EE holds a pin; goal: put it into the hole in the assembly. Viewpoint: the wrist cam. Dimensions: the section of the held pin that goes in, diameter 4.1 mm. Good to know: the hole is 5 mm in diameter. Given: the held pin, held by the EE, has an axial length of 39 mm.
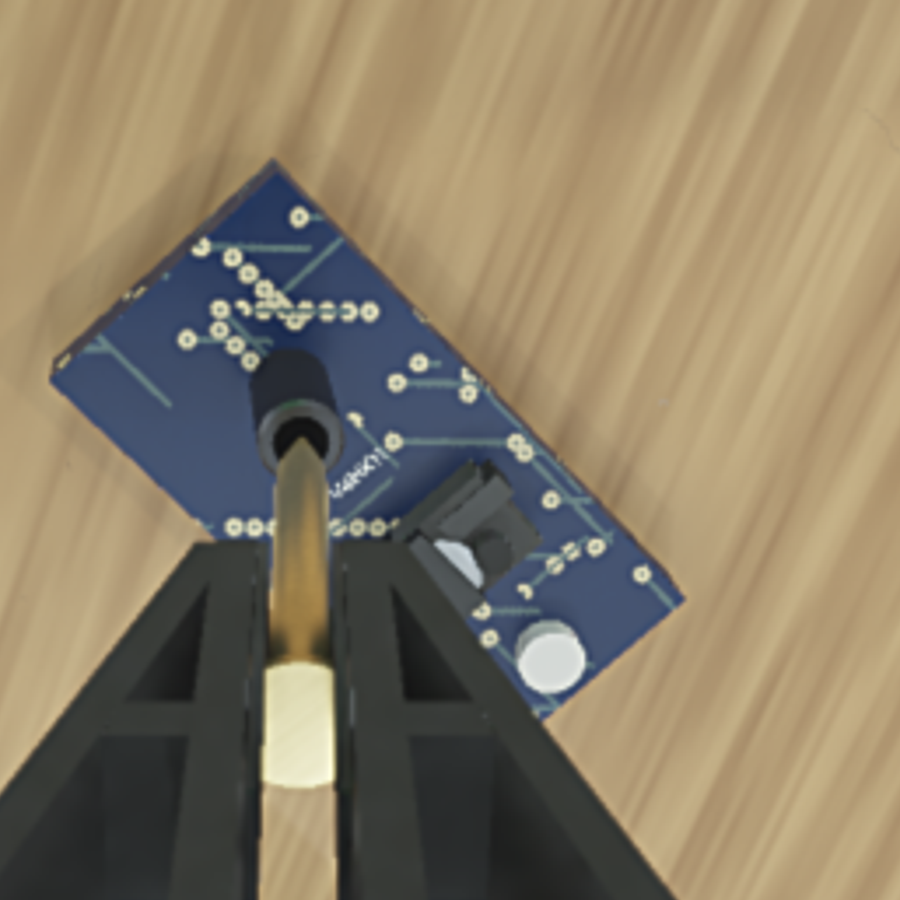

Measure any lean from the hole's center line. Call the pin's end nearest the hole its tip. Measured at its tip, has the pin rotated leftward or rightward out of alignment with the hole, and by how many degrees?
Rightward, 5°
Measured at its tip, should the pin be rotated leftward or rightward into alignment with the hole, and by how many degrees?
Leftward, 5°
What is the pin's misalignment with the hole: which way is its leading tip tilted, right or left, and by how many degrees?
Right, 5 degrees
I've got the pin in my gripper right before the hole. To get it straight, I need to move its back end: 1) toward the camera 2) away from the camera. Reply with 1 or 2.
1
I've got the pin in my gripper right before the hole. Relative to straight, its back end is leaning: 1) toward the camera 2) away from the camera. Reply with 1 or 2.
2
